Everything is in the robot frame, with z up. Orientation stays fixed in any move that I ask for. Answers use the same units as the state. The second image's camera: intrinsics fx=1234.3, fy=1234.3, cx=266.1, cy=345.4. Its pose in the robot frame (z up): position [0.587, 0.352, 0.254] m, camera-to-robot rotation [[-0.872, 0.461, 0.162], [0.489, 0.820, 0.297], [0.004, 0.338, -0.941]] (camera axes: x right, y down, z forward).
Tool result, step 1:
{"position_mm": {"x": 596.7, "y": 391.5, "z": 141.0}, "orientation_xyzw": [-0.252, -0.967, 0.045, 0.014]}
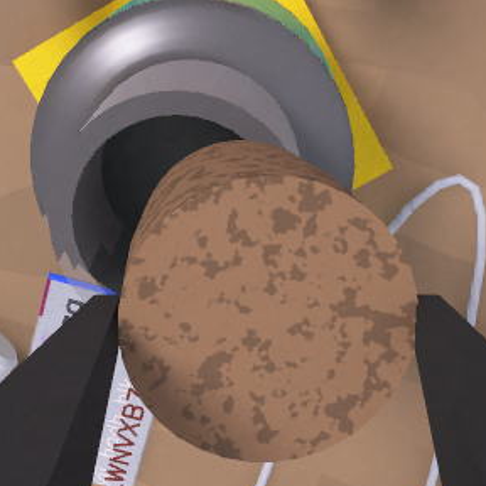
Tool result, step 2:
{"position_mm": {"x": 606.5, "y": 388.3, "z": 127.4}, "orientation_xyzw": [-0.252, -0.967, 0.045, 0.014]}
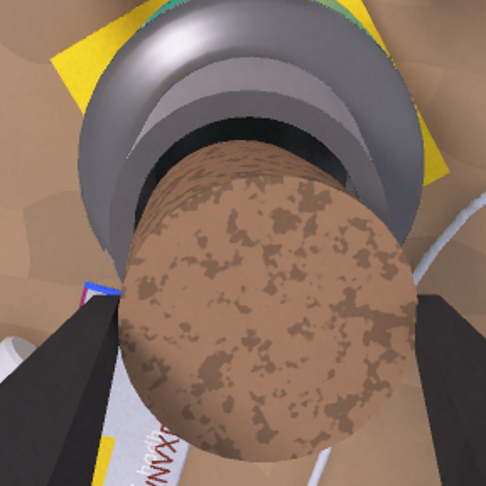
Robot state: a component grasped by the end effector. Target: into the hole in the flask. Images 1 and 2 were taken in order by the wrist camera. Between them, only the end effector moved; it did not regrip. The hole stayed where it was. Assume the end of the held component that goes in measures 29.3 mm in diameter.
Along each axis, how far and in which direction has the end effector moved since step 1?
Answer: {"x": 9.8, "y": -3.2, "z": -13.6}

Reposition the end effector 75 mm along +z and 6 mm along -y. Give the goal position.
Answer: {"x": 606.5, "y": 382.3, "z": 202.4}

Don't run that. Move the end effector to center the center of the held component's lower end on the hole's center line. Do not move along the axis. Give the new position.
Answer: {"x": 605.3, "y": 388.3, "z": 127.4}
